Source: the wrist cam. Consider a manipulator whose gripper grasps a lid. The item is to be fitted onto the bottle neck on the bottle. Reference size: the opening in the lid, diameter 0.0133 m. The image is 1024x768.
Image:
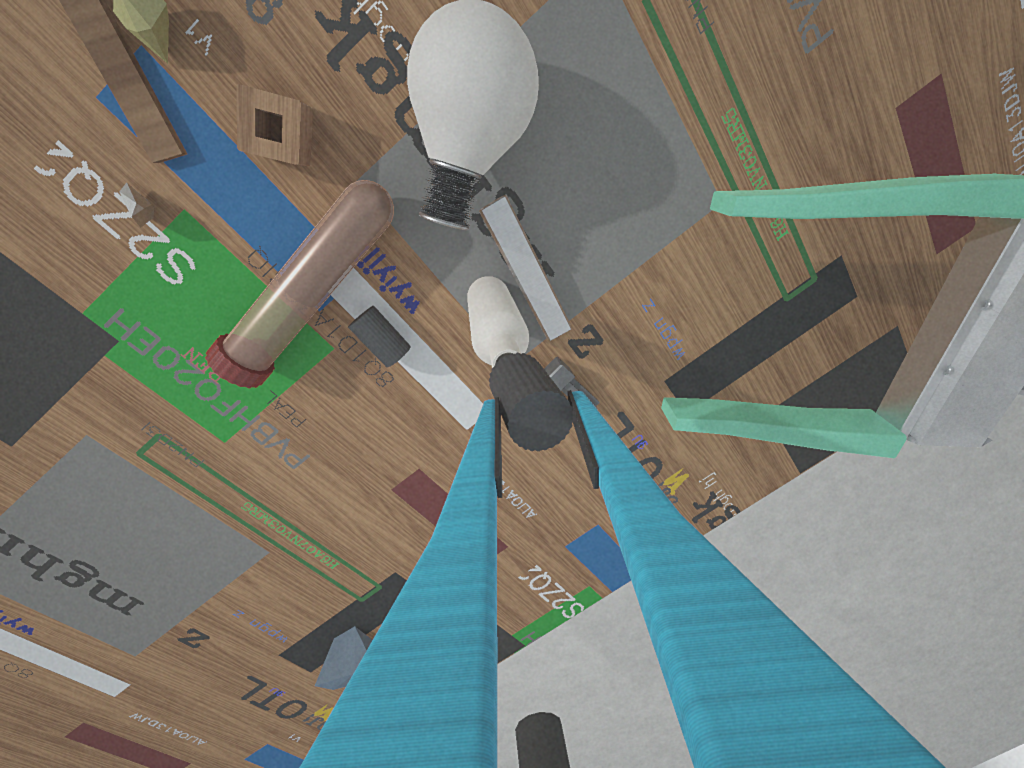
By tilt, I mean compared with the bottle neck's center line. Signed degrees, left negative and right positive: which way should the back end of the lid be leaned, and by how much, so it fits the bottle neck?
-6°

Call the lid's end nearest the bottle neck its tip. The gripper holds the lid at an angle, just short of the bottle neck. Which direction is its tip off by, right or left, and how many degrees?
Left, 6 degrees

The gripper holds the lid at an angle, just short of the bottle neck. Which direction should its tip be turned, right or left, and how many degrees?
Right, 6 degrees

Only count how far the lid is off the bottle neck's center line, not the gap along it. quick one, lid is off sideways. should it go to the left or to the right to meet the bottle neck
to the left

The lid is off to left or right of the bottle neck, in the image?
Right

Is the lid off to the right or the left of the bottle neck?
It's off to the right.
